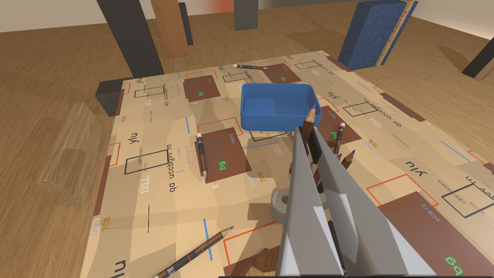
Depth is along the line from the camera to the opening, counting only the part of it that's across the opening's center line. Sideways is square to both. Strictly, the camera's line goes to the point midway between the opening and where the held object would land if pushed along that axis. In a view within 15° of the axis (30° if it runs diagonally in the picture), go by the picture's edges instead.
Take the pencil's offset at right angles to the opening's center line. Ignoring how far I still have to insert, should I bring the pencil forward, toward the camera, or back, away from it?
I should bring it forward.
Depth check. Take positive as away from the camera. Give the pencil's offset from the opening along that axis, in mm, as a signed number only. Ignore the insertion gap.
+9.6
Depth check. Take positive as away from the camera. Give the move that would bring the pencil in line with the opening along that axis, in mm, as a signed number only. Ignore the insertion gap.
-9.6
